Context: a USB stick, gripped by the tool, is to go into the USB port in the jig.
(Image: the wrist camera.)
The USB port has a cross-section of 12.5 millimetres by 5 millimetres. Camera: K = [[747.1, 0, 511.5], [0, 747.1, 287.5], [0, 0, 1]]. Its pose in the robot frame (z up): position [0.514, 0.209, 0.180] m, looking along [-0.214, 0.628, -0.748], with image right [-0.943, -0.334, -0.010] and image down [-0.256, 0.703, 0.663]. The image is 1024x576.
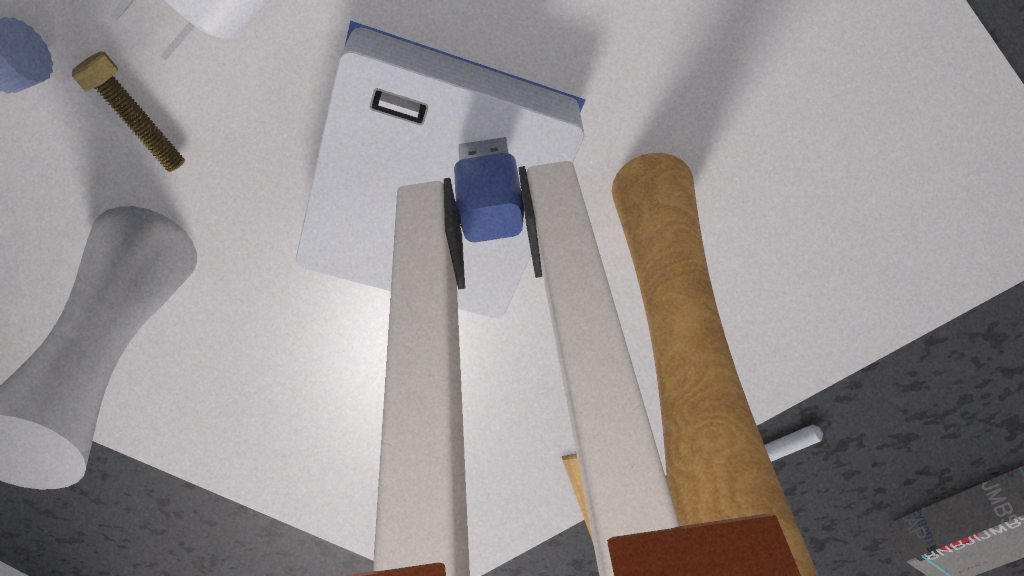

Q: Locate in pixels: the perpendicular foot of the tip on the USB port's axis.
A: [398, 108]

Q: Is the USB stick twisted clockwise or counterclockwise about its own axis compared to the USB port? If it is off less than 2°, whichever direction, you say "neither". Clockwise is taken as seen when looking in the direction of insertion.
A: counterclockwise

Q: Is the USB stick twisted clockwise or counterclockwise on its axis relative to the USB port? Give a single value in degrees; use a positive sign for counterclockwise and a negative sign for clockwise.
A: 26.7

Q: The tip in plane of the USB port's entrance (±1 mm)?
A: yes

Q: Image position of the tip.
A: [483, 148]

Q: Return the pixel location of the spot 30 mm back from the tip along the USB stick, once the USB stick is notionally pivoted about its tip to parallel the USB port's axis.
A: [481, 212]

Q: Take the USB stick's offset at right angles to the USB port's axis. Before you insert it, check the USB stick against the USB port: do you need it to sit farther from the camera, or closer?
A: Closer

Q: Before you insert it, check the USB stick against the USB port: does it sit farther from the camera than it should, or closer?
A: Farther

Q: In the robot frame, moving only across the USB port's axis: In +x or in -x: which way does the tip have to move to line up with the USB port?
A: +x

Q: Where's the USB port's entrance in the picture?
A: [399, 107]

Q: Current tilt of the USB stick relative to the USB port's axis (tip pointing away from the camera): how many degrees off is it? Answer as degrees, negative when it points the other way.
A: -0.9

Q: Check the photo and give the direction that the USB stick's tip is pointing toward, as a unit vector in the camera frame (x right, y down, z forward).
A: [-0.08, -0.63, 0.77]

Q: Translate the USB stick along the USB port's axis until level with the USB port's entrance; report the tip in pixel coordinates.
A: [483, 146]

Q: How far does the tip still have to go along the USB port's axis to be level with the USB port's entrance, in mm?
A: 0.6 mm

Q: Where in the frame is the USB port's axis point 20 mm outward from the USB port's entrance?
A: [389, 145]

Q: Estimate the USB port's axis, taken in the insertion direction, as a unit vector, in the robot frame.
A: [0.00, 0.07, -1.00]

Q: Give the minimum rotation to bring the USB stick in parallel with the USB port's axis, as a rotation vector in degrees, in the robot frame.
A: [0, 4, 0]

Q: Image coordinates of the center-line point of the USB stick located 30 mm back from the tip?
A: [491, 215]

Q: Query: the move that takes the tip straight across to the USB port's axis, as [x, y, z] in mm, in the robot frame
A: [22.4, -3.4, -0.2]

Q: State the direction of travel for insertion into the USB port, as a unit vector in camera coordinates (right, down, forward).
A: [-0.01, -0.61, 0.79]

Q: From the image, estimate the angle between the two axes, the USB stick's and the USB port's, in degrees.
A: 4.4°
